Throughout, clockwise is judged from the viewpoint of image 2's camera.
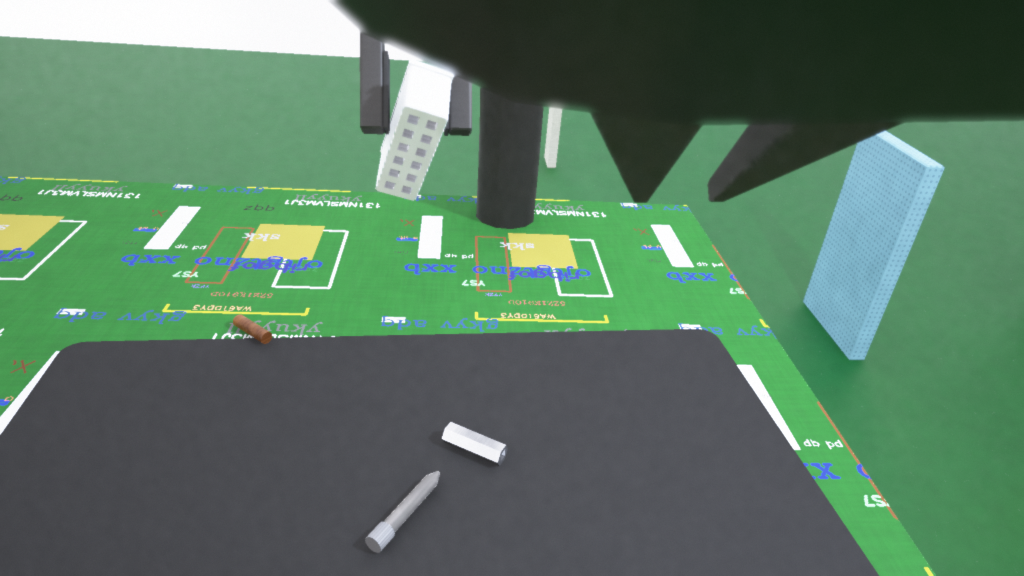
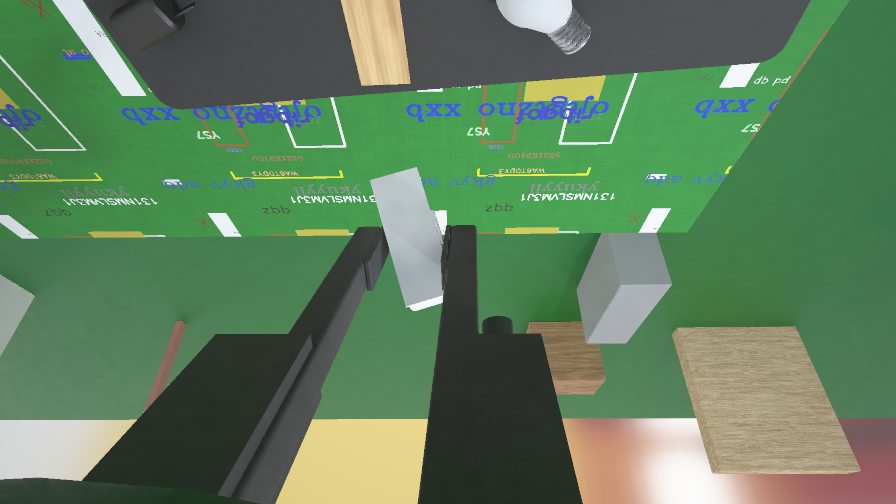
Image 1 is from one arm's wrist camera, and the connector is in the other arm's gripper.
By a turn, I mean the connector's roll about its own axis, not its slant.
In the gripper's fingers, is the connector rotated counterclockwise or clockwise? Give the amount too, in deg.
17 degrees counterclockwise
